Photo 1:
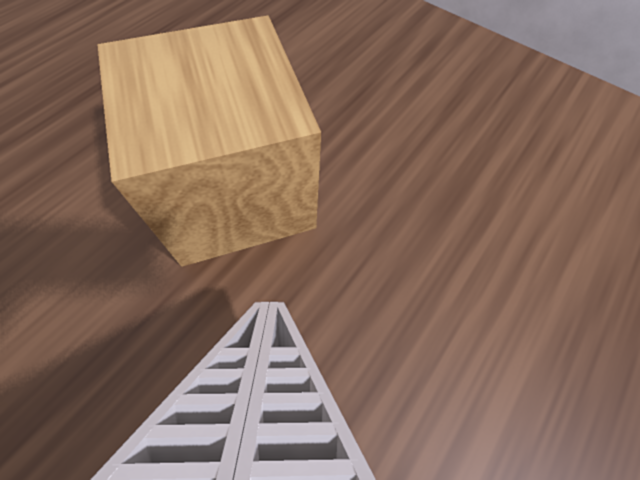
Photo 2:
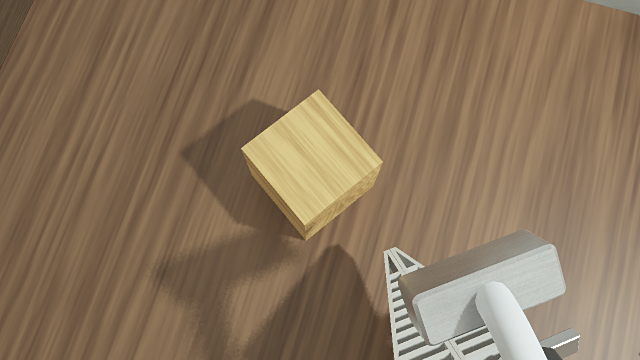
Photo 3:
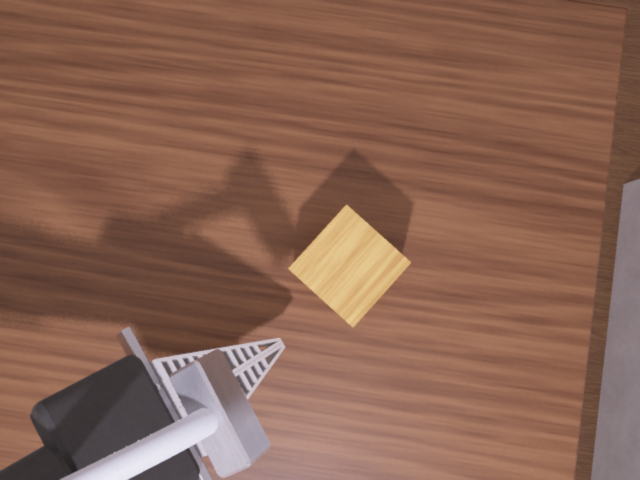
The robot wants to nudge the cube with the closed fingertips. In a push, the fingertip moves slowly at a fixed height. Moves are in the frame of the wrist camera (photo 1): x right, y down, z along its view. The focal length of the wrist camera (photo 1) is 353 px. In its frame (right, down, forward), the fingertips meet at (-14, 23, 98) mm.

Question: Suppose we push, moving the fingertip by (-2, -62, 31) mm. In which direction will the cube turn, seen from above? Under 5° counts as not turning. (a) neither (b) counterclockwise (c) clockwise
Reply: b
